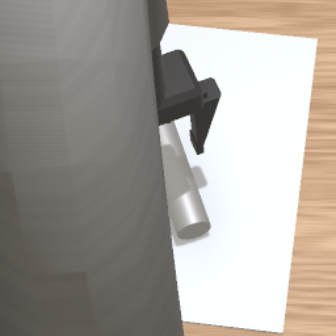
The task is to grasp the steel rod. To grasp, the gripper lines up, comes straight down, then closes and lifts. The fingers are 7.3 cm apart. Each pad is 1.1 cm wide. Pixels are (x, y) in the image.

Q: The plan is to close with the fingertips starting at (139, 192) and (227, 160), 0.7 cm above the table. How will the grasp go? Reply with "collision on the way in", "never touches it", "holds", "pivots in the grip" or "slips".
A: holds
